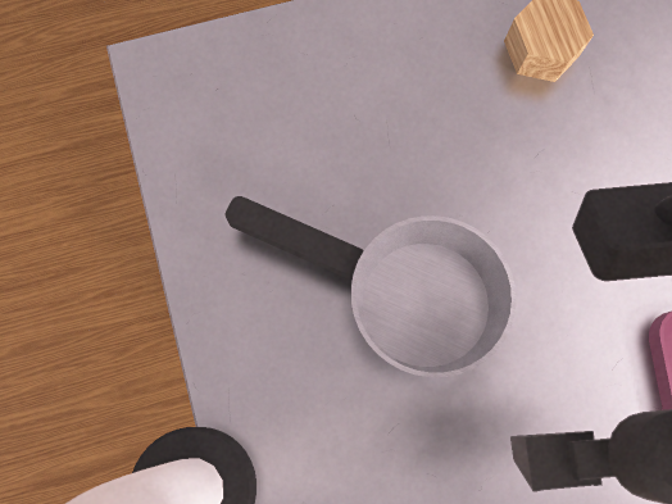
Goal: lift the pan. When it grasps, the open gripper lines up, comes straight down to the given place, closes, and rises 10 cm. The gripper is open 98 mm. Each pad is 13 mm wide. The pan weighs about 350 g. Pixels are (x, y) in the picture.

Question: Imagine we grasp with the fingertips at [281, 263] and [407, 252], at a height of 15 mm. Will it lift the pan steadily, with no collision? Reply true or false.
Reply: false
